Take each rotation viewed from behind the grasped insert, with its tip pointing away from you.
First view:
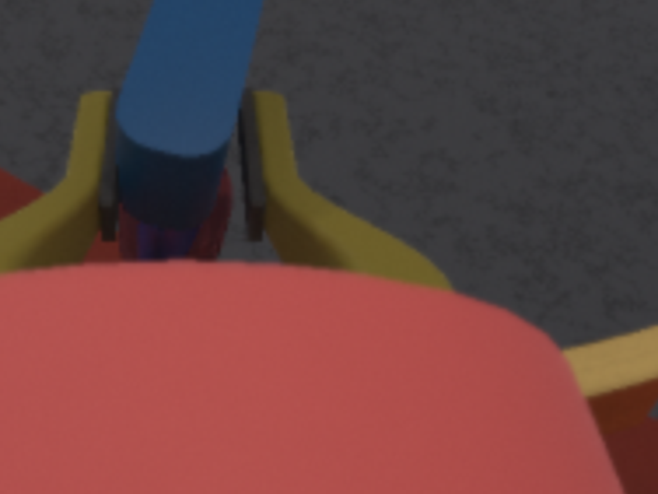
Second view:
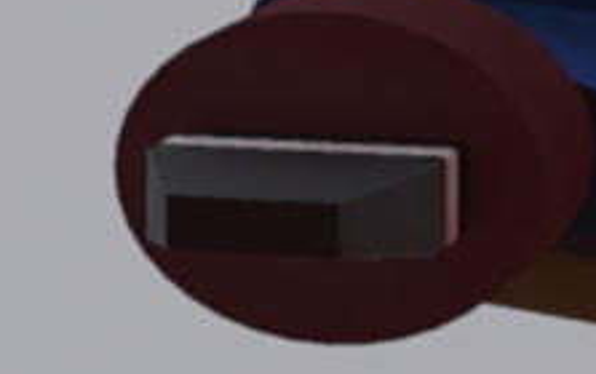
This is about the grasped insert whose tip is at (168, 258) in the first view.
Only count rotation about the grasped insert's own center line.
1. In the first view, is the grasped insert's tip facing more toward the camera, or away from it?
away

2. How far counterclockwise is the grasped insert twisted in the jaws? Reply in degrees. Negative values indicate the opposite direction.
-13.3
